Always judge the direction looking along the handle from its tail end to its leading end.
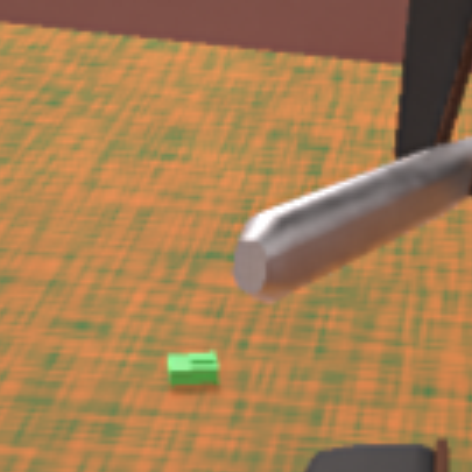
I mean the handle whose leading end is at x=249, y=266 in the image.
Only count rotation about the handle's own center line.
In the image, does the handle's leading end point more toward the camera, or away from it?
toward
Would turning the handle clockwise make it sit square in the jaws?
no
